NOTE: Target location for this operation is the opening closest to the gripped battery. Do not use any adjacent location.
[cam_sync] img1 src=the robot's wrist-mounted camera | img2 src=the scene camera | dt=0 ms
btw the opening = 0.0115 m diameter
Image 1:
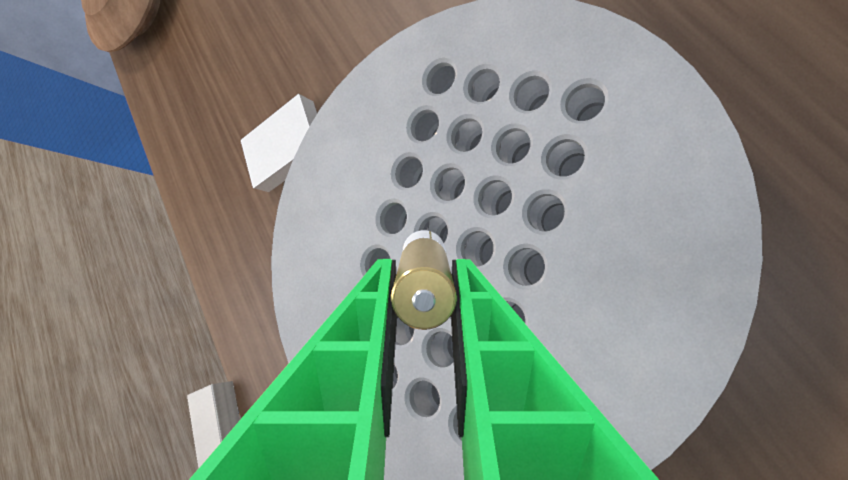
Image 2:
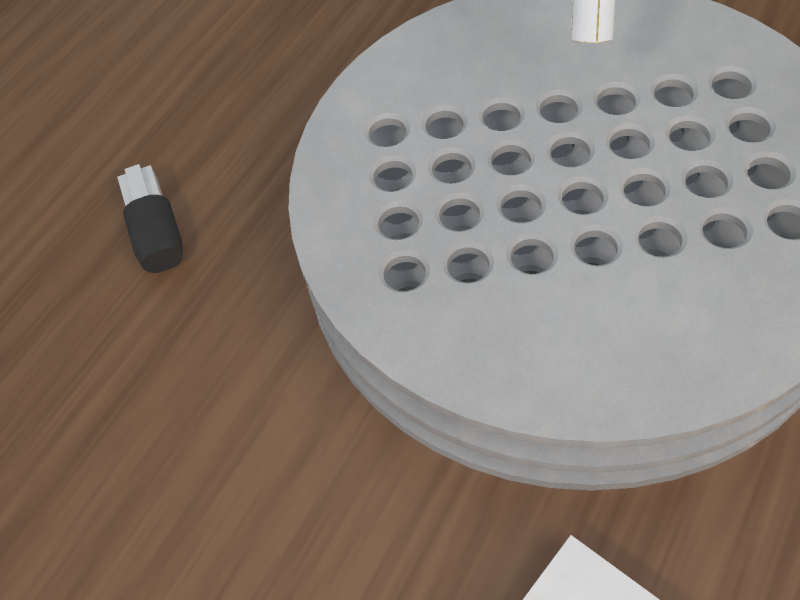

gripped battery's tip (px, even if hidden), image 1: [423, 250]
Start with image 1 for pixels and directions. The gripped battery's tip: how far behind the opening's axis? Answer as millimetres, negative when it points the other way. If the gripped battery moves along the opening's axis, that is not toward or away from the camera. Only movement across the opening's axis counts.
-3
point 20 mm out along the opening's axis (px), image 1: [447, 240]
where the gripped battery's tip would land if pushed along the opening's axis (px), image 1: [481, 262]
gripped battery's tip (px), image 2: [591, 40]
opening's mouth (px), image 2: [570, 149]
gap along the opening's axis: 37 mm
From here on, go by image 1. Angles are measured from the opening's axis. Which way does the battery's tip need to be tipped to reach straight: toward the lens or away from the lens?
Toward the lens, by 33°.
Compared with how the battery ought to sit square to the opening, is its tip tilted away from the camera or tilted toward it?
Away from the camera
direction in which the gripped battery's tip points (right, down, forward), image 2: [0.04, 0.91, 0.41]
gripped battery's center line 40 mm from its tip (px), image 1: [423, 292]
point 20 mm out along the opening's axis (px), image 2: [575, 98]
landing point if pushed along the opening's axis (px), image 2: [580, 138]
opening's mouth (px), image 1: [475, 248]
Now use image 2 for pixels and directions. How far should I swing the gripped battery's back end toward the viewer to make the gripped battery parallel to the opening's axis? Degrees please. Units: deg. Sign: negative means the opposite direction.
33
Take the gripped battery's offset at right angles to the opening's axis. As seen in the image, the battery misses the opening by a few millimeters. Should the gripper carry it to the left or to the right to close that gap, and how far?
To the left, 3 mm
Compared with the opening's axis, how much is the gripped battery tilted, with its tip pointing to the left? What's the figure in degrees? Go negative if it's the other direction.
-3
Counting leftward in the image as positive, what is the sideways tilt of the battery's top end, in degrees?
3°
